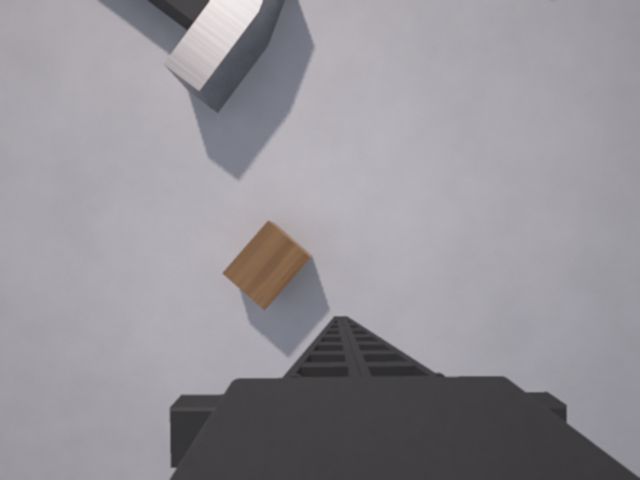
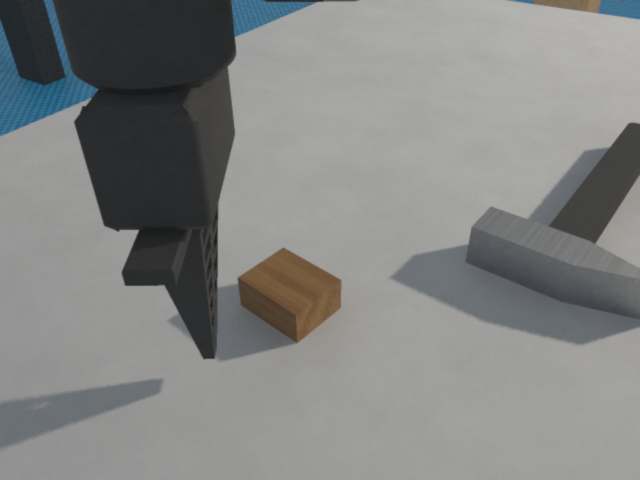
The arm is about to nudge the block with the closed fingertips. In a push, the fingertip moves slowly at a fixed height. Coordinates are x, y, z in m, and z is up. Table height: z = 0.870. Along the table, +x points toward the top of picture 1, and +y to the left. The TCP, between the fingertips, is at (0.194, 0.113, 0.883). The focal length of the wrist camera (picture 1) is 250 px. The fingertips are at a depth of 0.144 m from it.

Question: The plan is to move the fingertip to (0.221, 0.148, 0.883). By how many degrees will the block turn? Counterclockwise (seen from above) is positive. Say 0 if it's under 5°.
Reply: 0

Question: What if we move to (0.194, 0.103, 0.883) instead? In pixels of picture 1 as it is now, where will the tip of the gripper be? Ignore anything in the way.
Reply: (357, 320)

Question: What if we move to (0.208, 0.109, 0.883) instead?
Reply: (348, 295)

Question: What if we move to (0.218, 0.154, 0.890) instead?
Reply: (265, 279)

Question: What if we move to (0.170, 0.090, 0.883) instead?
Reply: (380, 362)
